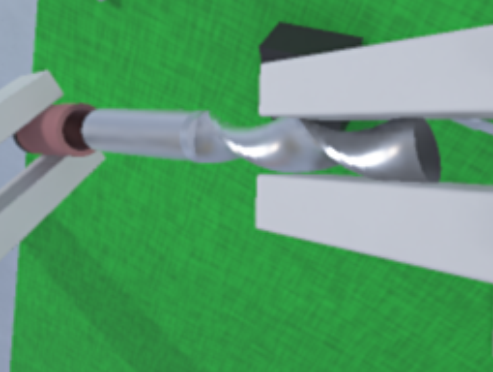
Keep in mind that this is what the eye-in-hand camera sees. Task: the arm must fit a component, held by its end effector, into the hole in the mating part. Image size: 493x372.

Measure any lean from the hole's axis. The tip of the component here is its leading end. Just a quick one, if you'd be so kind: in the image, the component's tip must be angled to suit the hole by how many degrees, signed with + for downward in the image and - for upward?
+2°

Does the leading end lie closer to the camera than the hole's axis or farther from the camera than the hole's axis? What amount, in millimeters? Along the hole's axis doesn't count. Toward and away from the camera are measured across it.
4 mm closer

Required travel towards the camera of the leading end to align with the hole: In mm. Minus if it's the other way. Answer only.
-4

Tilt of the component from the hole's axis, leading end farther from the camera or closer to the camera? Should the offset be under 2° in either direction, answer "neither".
neither

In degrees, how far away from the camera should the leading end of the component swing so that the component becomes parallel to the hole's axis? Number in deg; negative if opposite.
-2

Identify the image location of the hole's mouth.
(81, 129)

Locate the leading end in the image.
(100, 129)

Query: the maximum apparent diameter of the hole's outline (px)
42

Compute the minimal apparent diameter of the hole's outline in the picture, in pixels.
39

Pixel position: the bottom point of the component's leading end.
(99, 146)

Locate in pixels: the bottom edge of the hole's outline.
(81, 151)

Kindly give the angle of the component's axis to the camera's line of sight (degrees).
26

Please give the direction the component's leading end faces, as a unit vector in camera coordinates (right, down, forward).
[-0.63, 0.03, 0.77]

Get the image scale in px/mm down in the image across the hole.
3.8

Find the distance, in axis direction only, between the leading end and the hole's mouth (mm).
17

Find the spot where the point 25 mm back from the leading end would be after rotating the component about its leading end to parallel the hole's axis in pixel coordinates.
(154, 130)

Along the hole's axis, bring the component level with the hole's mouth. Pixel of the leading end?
(69, 129)

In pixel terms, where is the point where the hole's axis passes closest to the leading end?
(113, 130)
